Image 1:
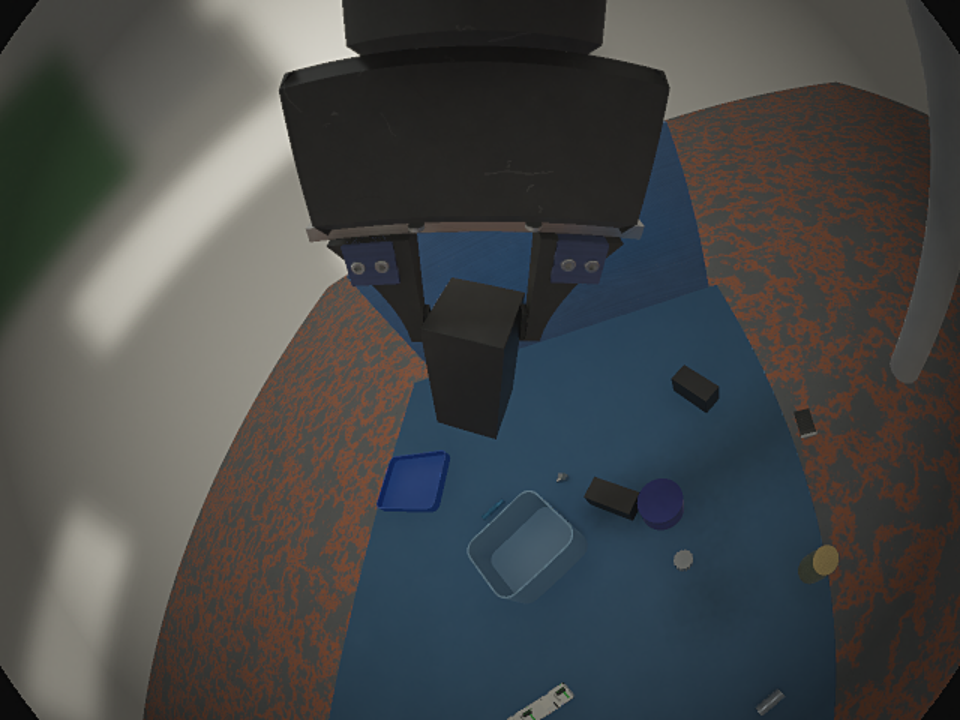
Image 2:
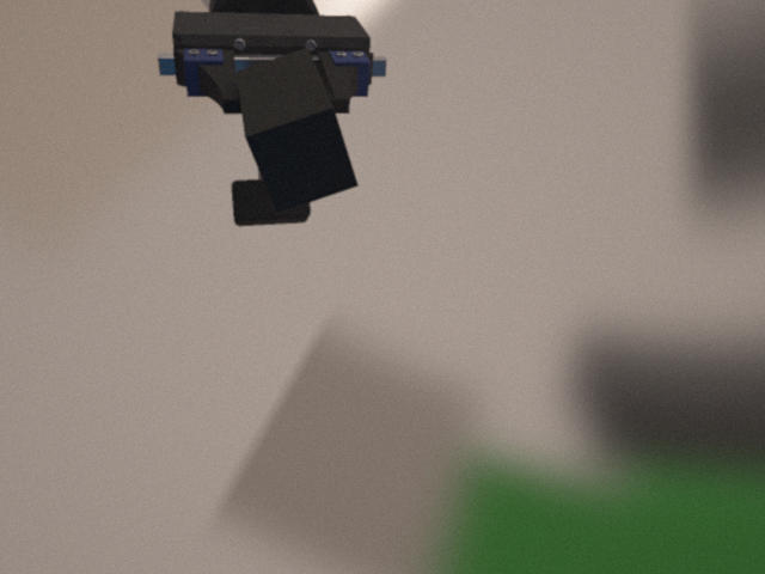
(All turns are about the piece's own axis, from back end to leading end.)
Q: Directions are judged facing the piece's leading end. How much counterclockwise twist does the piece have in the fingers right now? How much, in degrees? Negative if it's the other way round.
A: +19
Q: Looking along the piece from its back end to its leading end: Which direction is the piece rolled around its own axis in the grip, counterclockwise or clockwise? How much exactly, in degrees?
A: Clockwise, 19°
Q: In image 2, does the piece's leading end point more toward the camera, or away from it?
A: Toward
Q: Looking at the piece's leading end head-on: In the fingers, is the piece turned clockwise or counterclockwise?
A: Counterclockwise
